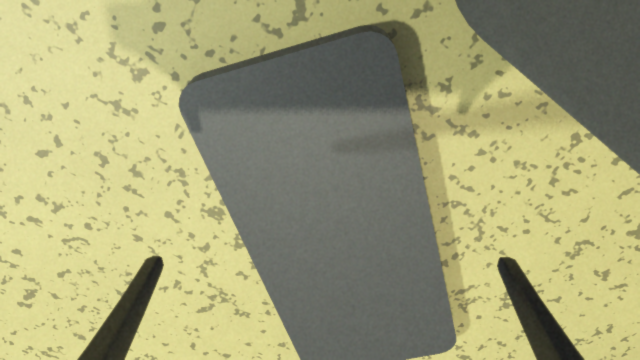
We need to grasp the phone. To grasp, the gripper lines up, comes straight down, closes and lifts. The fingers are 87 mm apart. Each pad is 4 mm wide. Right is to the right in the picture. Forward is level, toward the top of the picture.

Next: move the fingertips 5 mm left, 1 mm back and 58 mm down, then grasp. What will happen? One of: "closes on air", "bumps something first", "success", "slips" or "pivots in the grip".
success

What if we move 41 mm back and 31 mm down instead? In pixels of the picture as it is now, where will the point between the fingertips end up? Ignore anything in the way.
(327, 290)

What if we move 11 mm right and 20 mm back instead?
(367, 317)

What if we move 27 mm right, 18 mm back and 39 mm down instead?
(405, 227)
